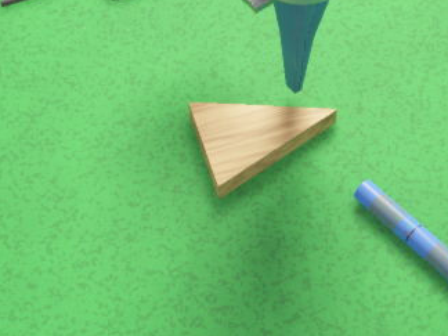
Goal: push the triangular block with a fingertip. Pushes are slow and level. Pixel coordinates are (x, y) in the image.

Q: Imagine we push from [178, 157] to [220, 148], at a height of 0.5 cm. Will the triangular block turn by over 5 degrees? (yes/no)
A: no

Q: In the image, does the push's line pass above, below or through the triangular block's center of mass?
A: Through it

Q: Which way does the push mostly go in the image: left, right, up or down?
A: right
